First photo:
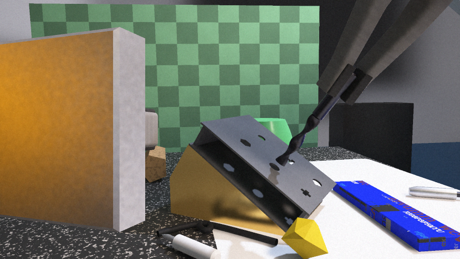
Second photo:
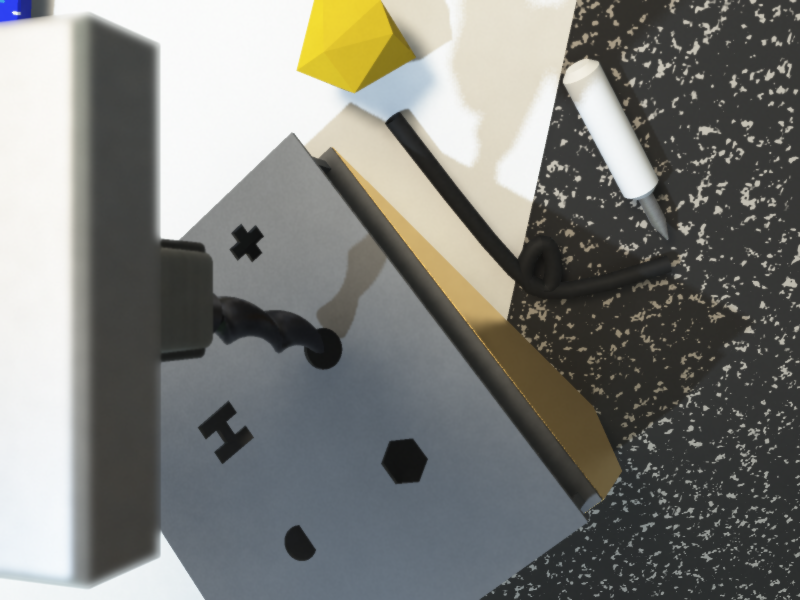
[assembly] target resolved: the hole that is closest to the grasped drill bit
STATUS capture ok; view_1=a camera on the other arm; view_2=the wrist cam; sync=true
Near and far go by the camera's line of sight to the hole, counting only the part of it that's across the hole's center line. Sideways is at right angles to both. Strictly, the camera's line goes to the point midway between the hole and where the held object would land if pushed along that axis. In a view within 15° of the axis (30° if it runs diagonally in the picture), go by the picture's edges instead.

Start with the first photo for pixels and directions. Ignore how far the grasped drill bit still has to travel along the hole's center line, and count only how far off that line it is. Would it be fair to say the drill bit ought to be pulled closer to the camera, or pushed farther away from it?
pushed
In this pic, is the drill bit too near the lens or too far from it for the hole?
Too near
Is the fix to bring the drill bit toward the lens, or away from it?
Away from the lens, 2.1 mm.
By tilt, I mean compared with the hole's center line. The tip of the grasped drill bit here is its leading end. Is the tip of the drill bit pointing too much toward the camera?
No
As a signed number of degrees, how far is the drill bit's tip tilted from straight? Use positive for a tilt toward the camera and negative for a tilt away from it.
-7°
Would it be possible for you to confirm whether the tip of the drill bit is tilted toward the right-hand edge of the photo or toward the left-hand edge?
It is tilted toward the left-hand edge.
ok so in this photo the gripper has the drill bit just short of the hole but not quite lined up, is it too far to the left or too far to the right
too far to the right
